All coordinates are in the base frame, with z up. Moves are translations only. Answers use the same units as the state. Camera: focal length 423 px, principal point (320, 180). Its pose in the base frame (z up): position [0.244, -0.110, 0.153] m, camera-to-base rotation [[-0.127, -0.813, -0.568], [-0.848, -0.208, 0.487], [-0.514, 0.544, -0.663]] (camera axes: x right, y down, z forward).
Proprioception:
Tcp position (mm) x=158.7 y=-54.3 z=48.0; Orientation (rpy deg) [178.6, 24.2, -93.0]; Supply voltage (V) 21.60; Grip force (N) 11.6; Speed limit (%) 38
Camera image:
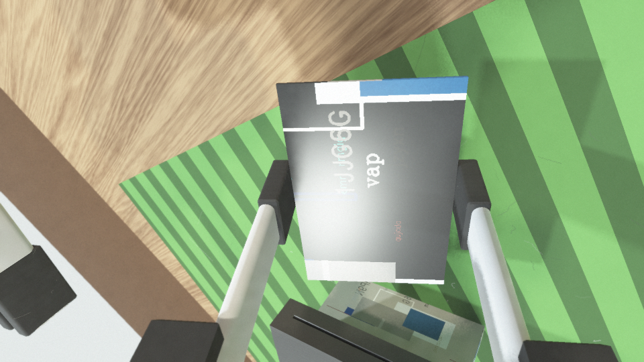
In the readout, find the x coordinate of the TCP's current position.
158.7 mm

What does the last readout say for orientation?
[178.6, 24.2, -93.0]
